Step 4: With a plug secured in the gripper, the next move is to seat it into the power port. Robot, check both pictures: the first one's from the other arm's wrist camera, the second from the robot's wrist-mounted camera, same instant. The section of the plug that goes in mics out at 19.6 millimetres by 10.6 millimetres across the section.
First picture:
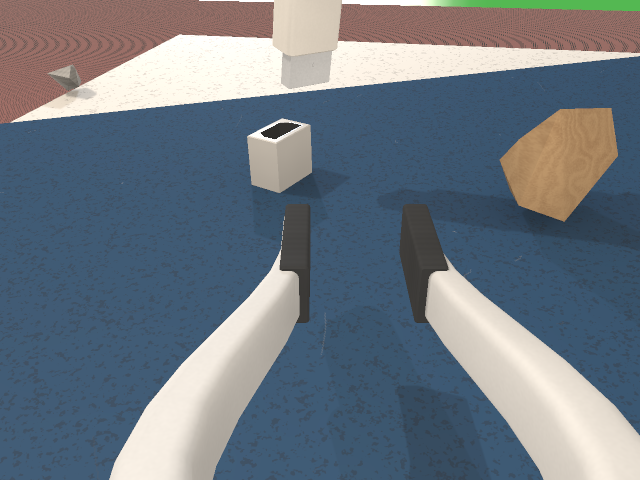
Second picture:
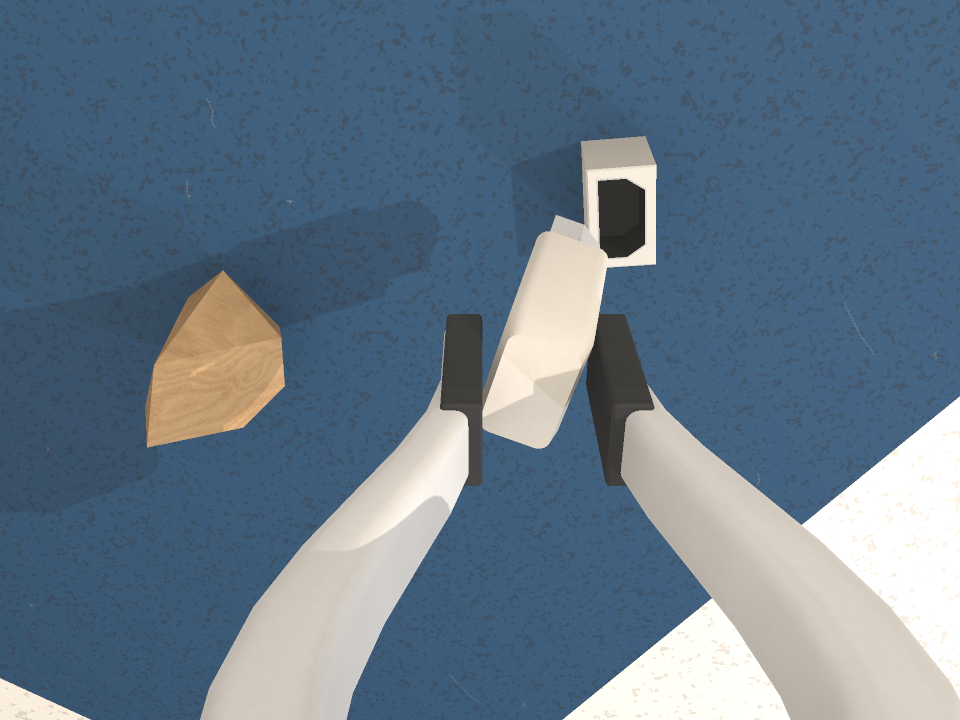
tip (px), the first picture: [302, 81]
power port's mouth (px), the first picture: [279, 129]
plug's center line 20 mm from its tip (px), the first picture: [305, 32]
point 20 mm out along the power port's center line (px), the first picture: [276, 86]
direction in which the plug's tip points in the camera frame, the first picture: [-0.08, 0.80, 0.59]
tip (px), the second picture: [564, 262]
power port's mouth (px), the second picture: [621, 219]
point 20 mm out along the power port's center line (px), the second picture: [629, 251]
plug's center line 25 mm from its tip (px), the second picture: [550, 314]
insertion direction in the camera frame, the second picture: [0.05, -0.50, 0.86]
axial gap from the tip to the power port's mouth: 0.0245 m
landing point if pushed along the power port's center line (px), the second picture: [561, 221]
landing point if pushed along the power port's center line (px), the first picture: [304, 136]

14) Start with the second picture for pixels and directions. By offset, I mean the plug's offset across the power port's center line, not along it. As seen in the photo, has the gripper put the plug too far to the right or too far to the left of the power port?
It has put it too far to the left.

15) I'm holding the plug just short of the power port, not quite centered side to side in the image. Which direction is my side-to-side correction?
Rightward.

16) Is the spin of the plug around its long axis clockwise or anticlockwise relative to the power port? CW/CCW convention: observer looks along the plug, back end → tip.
clockwise

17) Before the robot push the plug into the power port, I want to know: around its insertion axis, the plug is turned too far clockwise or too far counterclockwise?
Too far clockwise

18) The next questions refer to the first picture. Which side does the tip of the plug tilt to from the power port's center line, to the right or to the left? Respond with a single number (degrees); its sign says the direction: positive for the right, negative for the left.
-6
